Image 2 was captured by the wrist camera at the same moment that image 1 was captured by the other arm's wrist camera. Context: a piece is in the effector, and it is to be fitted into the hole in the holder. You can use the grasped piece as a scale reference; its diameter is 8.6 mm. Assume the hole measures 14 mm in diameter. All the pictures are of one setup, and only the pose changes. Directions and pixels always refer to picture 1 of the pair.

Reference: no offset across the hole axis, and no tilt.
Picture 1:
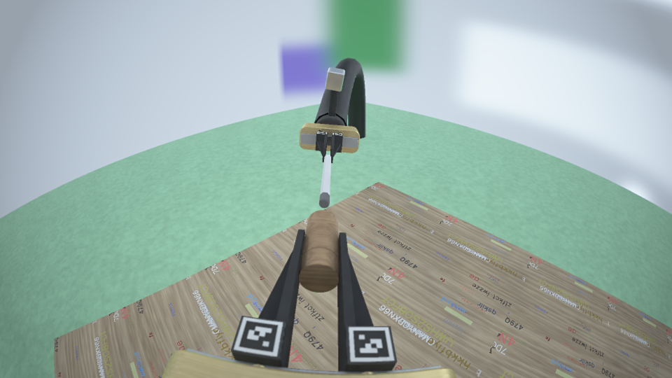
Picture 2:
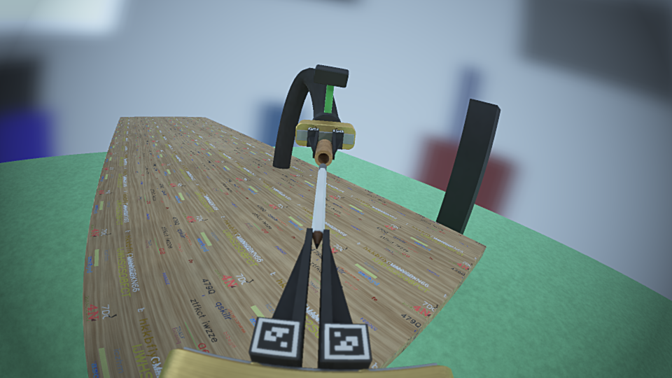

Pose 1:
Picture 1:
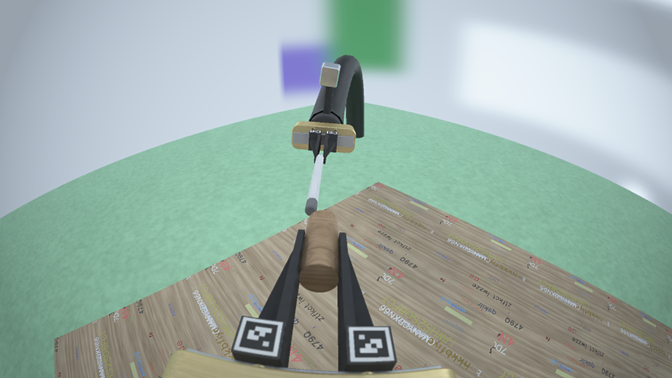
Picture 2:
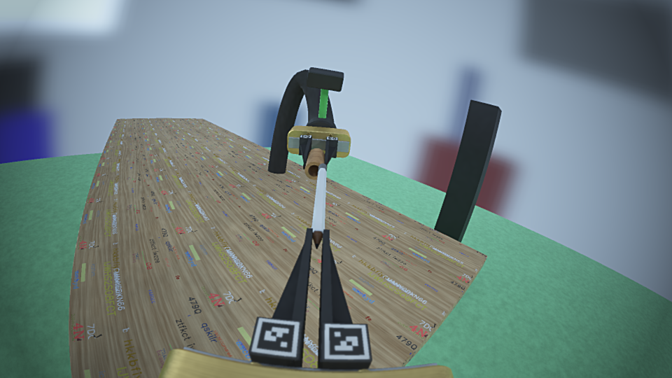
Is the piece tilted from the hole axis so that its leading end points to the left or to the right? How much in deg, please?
0 deg
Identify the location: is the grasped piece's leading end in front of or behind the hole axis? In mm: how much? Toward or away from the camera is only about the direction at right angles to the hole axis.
In front, 6 mm
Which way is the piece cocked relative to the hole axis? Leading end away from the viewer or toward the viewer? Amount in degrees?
0 deg
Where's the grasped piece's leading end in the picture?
(310, 211)
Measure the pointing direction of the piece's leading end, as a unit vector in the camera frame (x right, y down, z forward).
[0.01, 0.40, -0.91]

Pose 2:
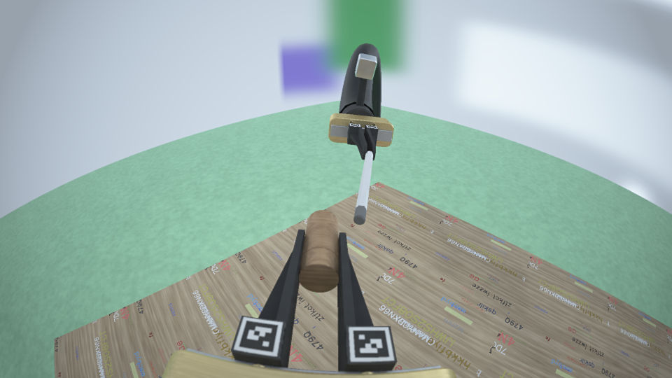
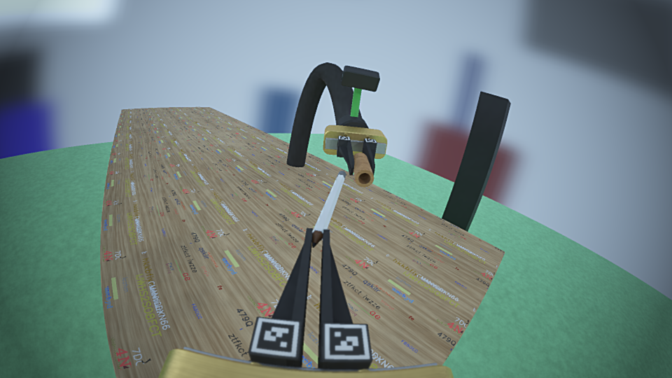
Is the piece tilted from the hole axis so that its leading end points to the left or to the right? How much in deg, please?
Left, 10 deg
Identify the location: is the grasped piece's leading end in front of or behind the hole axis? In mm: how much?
0 mm
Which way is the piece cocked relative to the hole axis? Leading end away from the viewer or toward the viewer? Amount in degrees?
Away, 5 deg
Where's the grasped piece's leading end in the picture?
(359, 220)
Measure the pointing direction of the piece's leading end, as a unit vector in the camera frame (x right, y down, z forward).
[-0.17, 0.48, -0.86]

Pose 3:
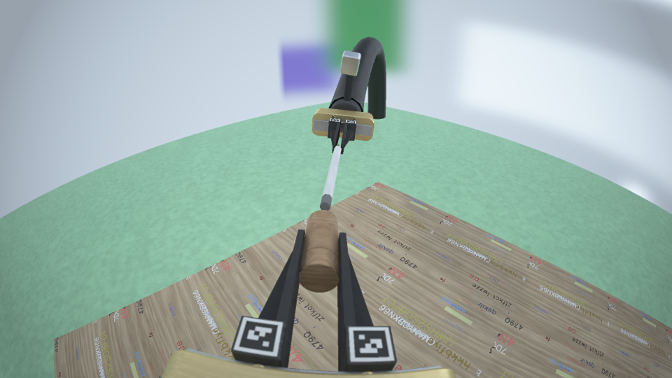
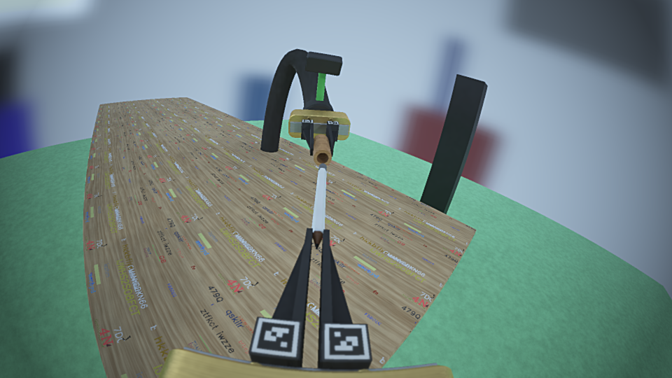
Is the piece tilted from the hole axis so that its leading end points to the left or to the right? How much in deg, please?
Left, 5 deg
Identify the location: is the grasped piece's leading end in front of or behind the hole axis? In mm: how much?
0 mm
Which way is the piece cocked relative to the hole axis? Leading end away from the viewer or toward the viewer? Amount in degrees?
Away, 6 deg
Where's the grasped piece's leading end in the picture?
(325, 207)
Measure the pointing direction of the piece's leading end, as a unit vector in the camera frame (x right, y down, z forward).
[-0.08, 0.49, -0.87]

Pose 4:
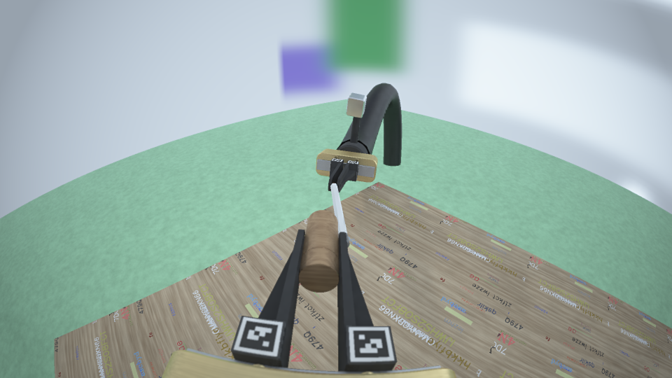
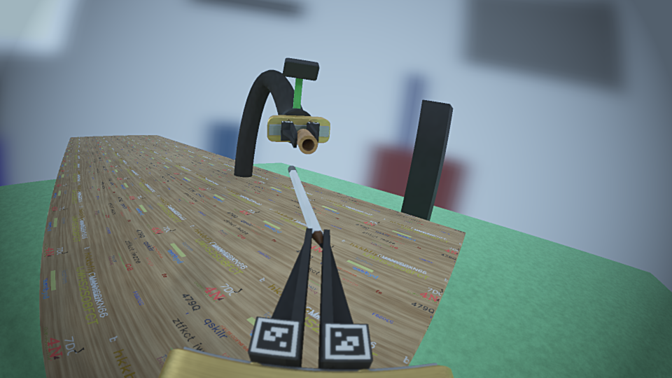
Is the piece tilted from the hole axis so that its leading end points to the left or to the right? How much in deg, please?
Right, 4 deg
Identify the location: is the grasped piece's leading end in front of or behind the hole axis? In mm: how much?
Behind, 26 mm
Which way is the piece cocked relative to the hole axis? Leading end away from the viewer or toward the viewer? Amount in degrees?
Toward, 2 deg
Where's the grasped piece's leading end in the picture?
(344, 245)
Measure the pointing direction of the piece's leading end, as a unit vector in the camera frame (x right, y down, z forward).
[0.07, 0.37, -0.93]
